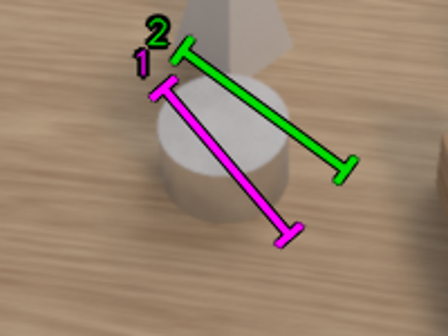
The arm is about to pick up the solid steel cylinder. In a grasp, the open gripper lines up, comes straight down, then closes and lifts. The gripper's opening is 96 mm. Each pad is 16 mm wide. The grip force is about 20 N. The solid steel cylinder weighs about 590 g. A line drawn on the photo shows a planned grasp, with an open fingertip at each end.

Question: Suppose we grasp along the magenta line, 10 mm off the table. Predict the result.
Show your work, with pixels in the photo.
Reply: Open fingertips: (163, 88) and (289, 235)
Way in: clear.
The fingers overlap it by 23 mm from their tips.
Width at the pads: 53 mm
Once gripped, the pads press on it head-on.
Weight: about 590 g
Center of mass: (224, 148), 0 mm horizontally from the middle of where it's gripped
The pads can hold that.
Answer: It's held firmly, and lifts cleanly.
